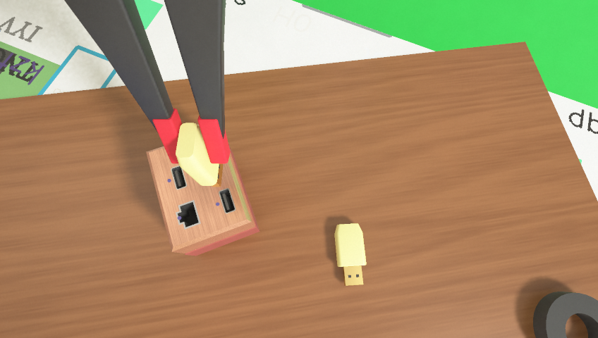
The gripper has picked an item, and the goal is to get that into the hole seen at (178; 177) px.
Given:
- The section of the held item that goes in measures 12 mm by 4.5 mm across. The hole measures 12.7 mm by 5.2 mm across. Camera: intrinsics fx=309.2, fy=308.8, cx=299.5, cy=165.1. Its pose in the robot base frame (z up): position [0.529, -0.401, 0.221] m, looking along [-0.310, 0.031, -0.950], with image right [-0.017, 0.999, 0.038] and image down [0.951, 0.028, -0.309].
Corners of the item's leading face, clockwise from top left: (214, 164), (223, 164), (221, 186), (212, 187)

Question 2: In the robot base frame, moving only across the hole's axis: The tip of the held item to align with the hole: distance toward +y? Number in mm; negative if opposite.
-26.9
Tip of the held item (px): (217, 175)
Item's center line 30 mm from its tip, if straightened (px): (201, 154)

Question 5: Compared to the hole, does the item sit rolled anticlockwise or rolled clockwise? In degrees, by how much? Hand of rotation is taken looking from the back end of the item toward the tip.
Clockwise, 21°
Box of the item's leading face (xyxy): [212, 164, 223, 187]
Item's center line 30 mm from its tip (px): (195, 150)
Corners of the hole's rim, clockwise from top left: (171, 168), (180, 165), (186, 186), (177, 189)

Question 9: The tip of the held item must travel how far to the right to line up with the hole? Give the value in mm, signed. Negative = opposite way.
-26.8

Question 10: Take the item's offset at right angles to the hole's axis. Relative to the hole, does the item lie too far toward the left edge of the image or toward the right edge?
It lies too far toward the right edge.
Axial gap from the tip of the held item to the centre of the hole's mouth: 21.7 mm

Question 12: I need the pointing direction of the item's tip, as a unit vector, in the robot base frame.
[0.07, 0.09, -0.99]

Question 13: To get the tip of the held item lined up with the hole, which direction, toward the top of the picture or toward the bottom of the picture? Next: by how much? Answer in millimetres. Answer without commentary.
Up, 4.9 mm

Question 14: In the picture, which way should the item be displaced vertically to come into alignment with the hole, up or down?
Up
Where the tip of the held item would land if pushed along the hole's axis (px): (226, 186)

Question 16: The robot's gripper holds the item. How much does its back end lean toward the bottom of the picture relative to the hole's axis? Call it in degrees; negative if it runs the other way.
-4
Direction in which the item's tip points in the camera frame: [0.05, 0.37, 0.93]

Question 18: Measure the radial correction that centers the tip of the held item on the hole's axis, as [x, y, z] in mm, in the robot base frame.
[-4.4, -26.9, 0.0]

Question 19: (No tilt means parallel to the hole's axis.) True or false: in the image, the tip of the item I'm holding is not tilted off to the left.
True

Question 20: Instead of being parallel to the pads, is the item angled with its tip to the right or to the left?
Right
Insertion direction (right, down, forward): [-0.04, 0.31, 0.95]

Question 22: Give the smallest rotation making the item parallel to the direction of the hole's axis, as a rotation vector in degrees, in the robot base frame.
[-5, 4, 0]
